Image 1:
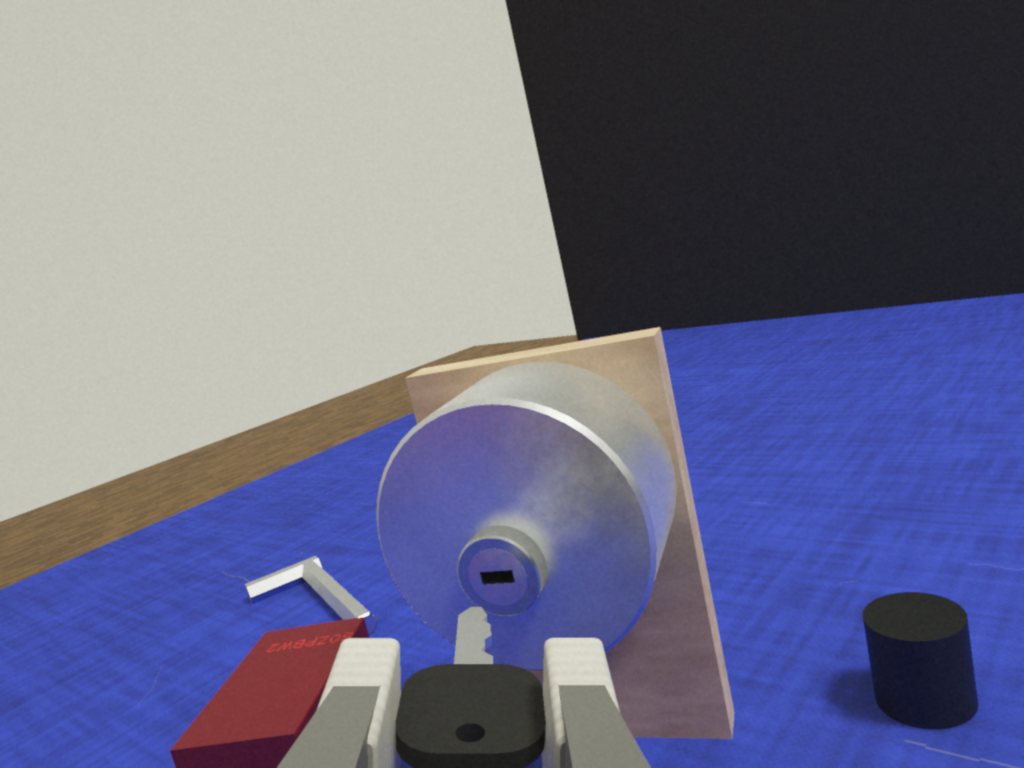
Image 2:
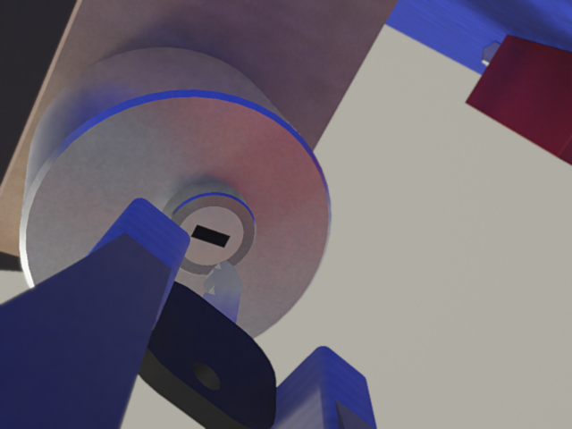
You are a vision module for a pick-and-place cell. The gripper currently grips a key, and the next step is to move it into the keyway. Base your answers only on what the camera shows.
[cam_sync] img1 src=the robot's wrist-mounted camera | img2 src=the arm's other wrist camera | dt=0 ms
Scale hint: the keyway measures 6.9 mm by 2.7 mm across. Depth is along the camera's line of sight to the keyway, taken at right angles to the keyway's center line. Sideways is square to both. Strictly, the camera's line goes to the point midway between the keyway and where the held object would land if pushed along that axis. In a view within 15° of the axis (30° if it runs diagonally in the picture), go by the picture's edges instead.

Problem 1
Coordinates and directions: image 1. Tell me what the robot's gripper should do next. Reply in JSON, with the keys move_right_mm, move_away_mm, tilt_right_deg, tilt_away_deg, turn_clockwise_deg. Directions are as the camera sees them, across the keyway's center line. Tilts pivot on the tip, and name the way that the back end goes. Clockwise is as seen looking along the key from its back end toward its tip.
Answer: {"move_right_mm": -0.4, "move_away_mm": -0.4, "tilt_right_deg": -15, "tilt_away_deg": 13, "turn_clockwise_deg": -14}
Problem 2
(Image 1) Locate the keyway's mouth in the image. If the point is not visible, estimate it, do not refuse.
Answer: (497, 577)
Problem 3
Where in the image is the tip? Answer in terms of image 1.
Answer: (476, 611)
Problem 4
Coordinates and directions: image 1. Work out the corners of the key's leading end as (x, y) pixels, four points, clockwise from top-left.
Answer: (471, 606), (481, 606), (481, 616), (471, 616)
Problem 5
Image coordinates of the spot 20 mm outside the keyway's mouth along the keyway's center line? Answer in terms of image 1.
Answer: (458, 633)
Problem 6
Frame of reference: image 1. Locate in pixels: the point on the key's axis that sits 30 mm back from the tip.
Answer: (471, 715)
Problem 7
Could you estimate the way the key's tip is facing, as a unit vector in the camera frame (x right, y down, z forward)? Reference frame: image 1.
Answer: [-0.02, -0.20, 0.98]
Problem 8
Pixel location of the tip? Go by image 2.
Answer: (226, 267)
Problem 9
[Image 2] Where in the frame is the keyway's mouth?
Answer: (210, 236)
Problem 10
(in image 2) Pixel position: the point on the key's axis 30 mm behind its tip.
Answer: (204, 359)
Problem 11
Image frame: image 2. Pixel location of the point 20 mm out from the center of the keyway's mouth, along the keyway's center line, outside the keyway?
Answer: (235, 297)
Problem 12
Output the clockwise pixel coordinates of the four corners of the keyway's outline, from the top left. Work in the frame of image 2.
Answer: (196, 224), (230, 235), (224, 248), (190, 236)
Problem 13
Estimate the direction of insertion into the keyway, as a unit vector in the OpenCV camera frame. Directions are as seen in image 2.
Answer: [-0.29, -0.45, 0.85]
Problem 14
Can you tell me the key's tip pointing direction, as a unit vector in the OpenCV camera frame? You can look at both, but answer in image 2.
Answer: [0.00, -0.29, 0.96]
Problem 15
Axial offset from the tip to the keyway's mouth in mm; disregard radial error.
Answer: 11.8 mm
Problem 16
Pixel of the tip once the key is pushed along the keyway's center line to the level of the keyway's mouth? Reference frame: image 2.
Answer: (212, 233)
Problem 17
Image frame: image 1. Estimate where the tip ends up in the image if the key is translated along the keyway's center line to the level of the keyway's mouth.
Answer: (497, 580)
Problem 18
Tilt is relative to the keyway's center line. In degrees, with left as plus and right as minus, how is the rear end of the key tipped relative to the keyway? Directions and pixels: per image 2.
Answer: +13°
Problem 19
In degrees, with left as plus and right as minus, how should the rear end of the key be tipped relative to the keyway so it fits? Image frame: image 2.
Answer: -13°
